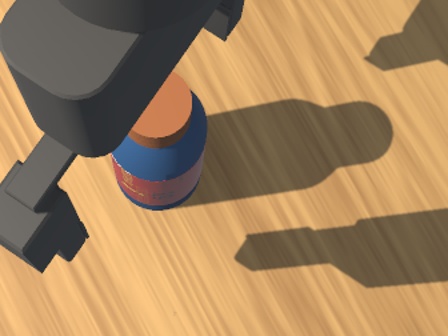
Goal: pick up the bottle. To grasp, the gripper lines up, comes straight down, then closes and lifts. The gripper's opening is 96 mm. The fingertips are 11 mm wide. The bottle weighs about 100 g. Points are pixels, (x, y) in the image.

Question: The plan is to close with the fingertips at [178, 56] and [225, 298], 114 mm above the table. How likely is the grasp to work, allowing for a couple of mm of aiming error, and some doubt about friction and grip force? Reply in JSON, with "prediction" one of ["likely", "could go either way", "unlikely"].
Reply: {"prediction": "unlikely"}
